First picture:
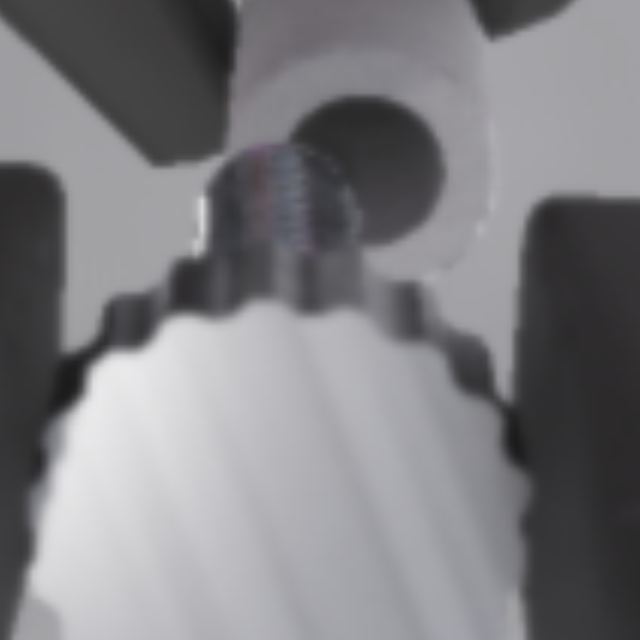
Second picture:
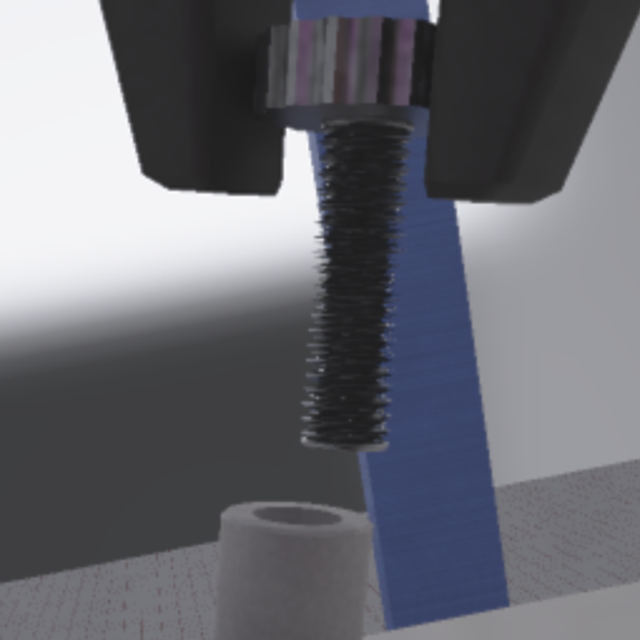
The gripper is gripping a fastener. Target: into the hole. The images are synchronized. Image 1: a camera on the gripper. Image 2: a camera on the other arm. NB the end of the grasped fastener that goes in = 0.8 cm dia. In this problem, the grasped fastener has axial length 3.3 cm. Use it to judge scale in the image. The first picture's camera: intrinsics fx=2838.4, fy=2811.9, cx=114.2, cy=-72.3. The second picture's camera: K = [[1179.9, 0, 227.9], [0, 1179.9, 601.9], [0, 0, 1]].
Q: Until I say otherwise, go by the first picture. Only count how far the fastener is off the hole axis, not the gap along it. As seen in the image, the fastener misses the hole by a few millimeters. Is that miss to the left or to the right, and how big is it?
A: To the left, 4.2 mm
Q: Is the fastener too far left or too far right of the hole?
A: left
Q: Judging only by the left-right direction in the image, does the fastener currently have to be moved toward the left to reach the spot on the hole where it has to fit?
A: No
